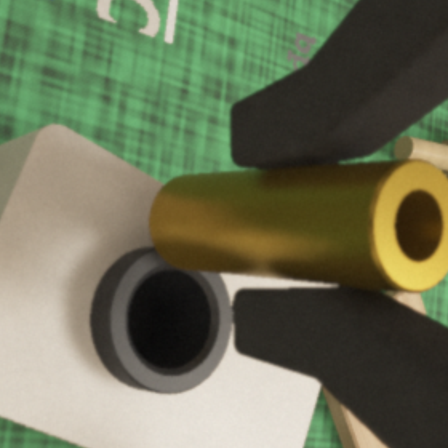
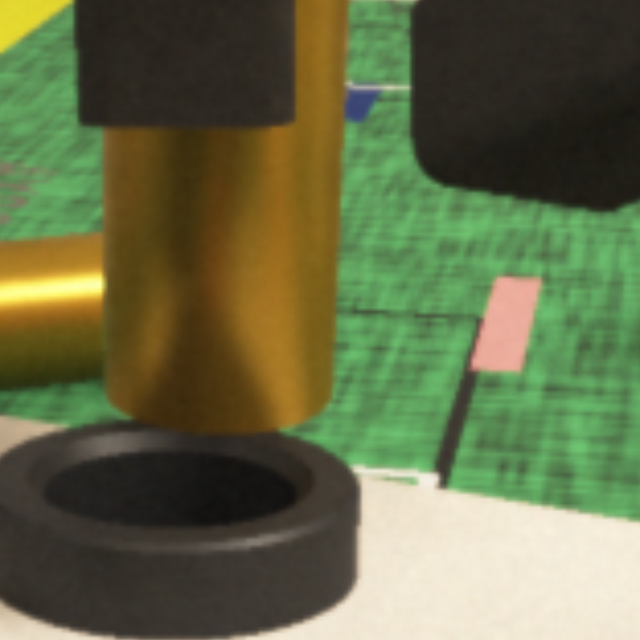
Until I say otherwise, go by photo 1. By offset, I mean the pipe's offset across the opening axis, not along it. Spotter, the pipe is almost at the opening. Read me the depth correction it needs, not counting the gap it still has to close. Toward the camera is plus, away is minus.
+3.3 mm

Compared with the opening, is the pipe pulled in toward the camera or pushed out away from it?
Pushed out

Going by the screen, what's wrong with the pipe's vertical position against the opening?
It's high

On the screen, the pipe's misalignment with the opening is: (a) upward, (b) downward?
(a) upward

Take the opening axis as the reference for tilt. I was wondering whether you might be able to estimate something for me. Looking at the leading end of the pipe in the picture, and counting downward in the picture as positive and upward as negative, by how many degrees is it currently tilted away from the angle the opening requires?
-5°

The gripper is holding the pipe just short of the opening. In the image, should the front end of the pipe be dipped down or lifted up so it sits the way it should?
down
